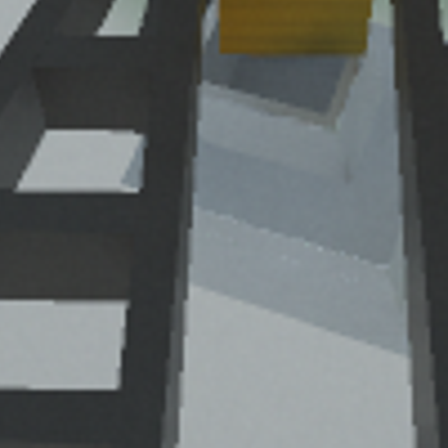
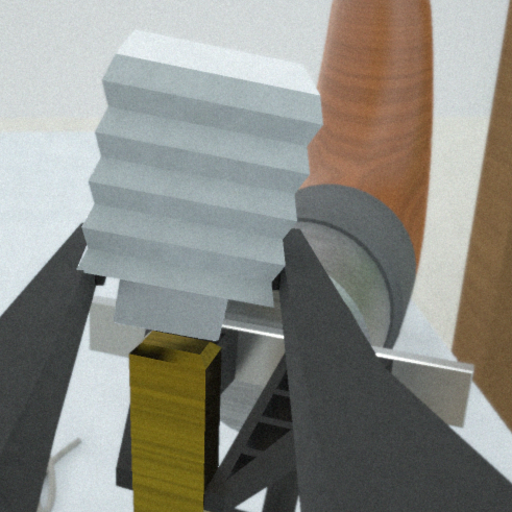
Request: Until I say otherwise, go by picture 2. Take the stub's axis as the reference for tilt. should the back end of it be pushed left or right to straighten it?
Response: left
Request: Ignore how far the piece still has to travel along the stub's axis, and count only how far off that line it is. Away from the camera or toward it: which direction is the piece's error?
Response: Away from the camera.
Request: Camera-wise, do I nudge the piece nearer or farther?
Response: nearer
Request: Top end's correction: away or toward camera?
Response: away
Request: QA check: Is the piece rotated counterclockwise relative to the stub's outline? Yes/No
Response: Yes
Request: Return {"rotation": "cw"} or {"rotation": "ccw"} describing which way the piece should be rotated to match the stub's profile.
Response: {"rotation": "cw"}
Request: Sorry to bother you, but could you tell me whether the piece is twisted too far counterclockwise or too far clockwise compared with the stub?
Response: Counterclockwise
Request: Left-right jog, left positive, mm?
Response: -1.6 mm
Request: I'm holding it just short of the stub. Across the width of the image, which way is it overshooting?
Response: To the left.
